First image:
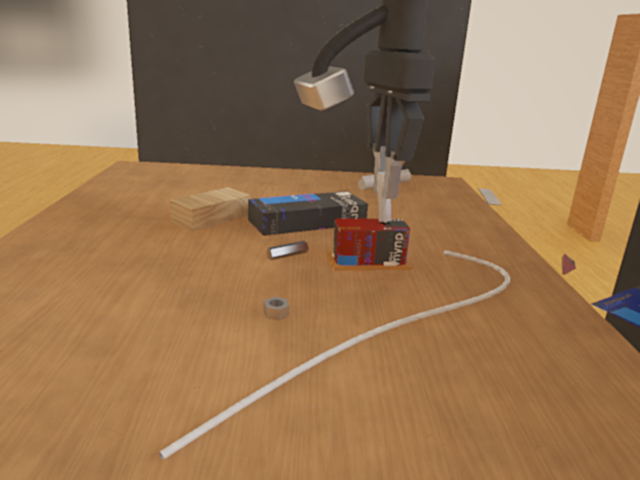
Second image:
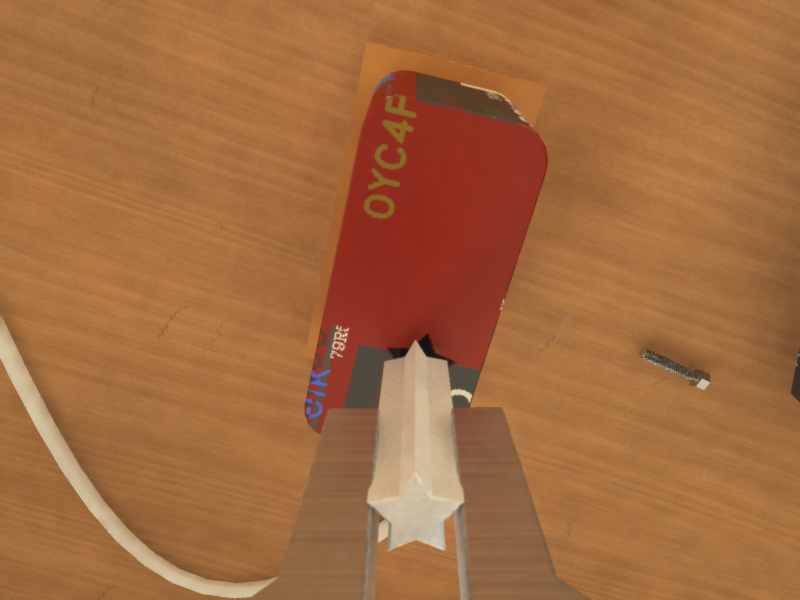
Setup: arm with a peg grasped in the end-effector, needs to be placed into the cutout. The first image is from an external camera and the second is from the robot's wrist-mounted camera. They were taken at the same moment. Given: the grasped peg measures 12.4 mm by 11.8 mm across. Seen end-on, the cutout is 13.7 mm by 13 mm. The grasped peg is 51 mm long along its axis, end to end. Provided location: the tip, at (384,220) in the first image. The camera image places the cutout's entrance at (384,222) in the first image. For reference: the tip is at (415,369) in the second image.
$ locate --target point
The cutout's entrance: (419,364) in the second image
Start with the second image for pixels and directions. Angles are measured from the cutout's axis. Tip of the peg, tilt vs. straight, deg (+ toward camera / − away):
-9°

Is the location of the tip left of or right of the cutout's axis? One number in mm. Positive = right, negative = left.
-0.7

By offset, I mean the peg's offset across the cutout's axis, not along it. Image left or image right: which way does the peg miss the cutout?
Image left

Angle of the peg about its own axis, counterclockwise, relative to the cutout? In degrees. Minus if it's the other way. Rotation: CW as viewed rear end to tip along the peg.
+14

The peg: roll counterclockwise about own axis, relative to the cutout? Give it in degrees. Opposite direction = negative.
+14
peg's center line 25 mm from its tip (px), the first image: (383,197)
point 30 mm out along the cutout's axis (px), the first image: (387,194)
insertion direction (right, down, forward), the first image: [-0.05, 0.93, 0.37]
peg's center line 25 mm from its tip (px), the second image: (415,426)
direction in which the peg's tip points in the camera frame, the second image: [0.02, -0.27, 0.96]
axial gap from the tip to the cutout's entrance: 2.9 mm
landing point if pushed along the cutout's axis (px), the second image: (415,362)
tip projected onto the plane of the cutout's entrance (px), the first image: (384,223)

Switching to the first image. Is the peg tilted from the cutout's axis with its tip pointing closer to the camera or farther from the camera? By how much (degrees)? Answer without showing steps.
5° farther

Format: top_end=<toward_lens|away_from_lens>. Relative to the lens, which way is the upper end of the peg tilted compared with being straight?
top_end=toward_lens
